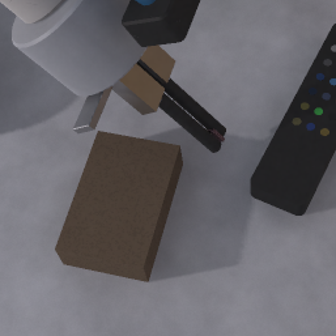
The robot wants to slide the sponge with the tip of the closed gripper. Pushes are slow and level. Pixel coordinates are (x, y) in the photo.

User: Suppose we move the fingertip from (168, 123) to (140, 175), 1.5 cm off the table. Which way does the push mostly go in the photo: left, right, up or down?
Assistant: down

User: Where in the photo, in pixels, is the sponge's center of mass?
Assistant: (122, 204)

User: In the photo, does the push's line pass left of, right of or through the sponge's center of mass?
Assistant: Through it

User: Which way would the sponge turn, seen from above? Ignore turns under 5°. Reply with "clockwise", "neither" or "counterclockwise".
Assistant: neither
